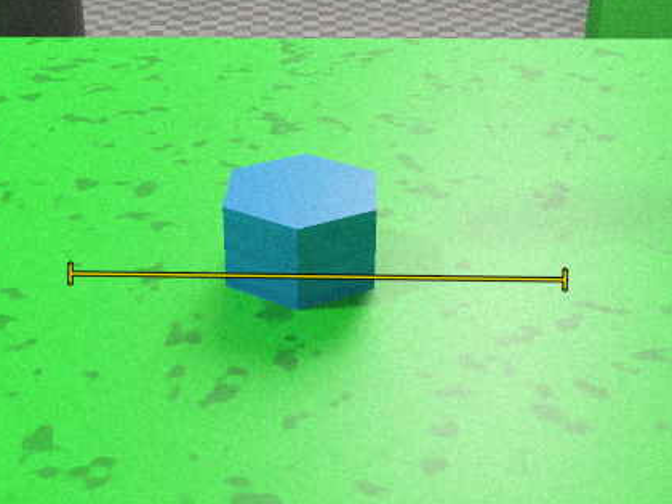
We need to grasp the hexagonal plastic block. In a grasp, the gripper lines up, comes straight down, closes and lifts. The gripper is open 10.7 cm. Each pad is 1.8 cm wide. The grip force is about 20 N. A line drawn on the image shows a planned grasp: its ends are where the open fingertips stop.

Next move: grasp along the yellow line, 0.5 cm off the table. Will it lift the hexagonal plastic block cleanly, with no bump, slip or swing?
Yes.
